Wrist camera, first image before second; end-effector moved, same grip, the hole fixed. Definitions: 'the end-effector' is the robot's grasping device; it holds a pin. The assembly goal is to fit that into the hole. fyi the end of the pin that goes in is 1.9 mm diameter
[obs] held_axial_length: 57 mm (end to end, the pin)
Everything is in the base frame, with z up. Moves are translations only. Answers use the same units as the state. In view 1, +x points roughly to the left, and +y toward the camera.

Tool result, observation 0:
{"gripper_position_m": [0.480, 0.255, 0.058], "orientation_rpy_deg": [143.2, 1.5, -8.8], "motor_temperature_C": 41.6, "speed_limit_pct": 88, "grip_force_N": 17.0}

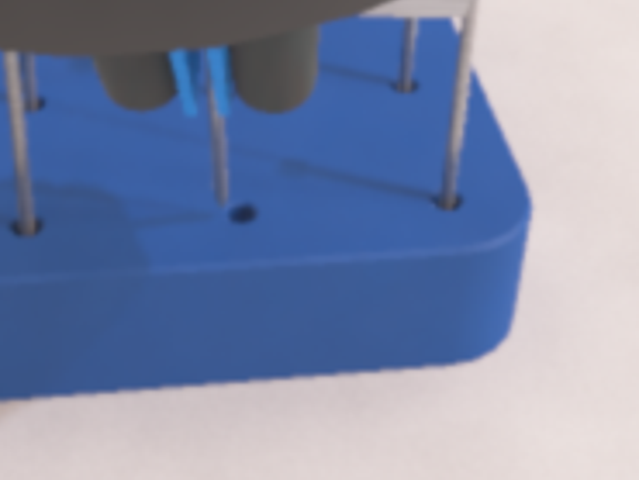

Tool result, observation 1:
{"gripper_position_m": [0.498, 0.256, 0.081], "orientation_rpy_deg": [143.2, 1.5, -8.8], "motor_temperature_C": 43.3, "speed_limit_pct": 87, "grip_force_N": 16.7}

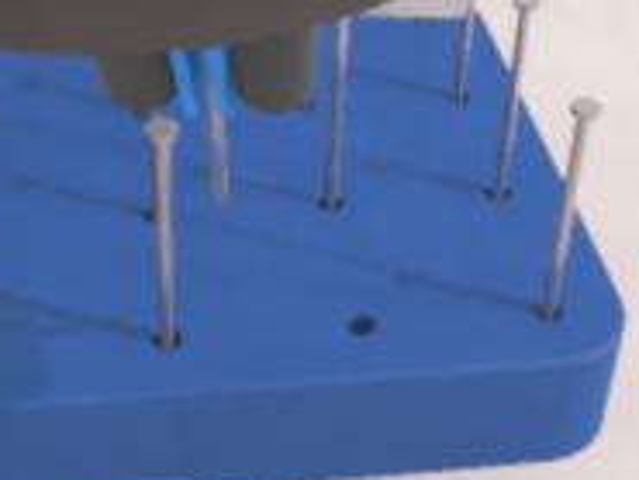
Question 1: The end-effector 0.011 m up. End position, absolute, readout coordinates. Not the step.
[0.498, 0.256, 0.092]

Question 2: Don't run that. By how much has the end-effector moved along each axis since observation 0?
[0.018, 0.001, 0.023]
